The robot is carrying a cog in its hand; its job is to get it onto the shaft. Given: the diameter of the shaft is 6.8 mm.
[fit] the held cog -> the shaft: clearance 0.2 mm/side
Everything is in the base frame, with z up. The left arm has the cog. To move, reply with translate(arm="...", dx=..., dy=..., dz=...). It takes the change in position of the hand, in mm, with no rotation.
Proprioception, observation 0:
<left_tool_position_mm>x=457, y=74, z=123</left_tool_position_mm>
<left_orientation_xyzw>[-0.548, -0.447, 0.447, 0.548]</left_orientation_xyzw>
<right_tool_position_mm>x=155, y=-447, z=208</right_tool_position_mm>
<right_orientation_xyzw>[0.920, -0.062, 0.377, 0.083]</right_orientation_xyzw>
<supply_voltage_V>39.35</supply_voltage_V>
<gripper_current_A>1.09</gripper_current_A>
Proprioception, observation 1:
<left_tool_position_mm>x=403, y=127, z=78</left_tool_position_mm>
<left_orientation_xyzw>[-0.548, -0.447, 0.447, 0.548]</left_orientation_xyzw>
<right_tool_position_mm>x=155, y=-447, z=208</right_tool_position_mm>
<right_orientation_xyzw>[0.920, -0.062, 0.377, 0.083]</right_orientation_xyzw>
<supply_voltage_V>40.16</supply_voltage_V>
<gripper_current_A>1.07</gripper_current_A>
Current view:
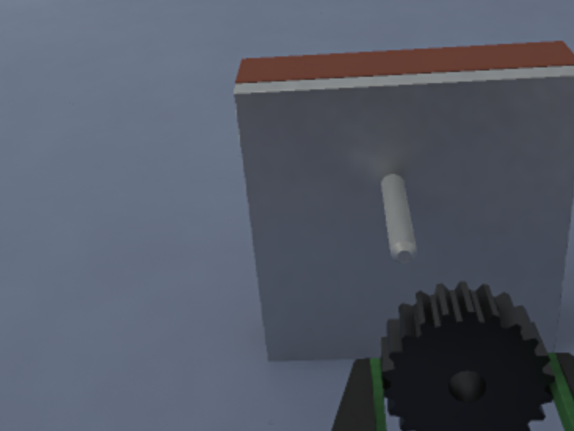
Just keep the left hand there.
translate(arm="left", dx=0, dy=0, dz=0)
